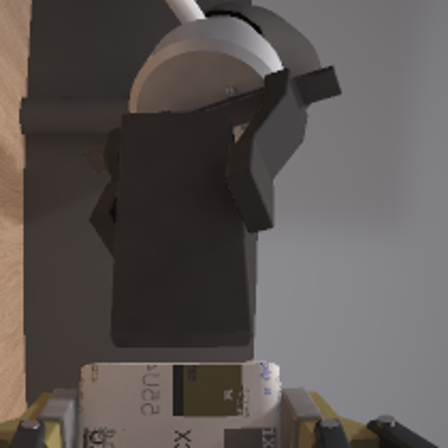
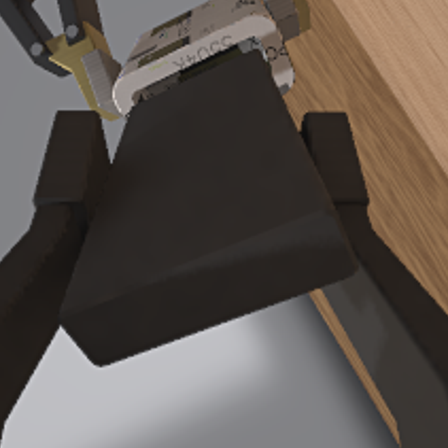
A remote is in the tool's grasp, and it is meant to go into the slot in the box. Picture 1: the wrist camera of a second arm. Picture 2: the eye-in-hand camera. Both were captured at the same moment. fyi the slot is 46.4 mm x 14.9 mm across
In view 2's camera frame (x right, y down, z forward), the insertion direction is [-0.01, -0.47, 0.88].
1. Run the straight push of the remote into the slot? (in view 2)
Yes. It's lined up and straight, so push it straight in.

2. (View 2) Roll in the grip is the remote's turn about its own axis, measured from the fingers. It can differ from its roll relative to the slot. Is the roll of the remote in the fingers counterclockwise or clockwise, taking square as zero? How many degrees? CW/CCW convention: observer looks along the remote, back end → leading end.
counterclockwise, 25.7°

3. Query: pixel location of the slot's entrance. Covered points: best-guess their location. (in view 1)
x=181, y=375

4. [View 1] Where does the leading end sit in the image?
x=181, y=342

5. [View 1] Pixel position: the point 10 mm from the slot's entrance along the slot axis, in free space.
x=181, y=344

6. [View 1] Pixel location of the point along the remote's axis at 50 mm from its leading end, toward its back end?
x=179, y=208

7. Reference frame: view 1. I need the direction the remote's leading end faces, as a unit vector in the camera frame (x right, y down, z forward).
[-0.03, 0.88, -0.48]

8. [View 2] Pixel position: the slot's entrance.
x=201, y=84

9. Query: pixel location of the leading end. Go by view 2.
x=200, y=95

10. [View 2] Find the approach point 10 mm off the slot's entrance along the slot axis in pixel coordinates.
x=201, y=94

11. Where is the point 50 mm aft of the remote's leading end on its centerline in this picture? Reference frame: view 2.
x=202, y=166

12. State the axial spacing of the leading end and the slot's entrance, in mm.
10.7 mm

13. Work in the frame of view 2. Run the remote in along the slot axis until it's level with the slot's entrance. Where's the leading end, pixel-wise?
x=200, y=85

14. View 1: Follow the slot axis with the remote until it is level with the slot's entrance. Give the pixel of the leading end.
x=182, y=375
